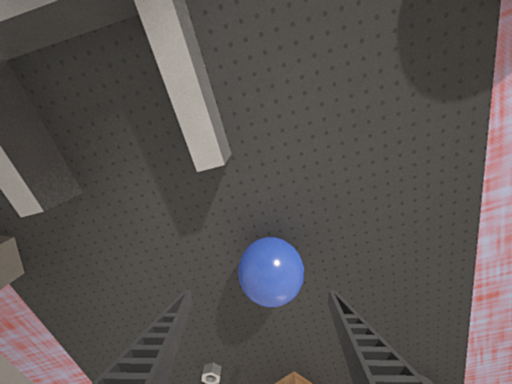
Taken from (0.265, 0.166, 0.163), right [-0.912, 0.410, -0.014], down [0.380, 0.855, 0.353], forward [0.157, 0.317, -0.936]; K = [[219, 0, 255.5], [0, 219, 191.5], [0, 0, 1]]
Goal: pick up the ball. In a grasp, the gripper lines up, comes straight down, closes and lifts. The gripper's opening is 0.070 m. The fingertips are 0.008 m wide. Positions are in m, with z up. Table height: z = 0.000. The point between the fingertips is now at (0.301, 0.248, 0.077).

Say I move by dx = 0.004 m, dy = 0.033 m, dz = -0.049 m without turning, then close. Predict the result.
It's held firmly, and lifts cleanly.

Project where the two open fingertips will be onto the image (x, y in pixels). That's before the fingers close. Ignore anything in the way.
(226, 276) and (317, 277)
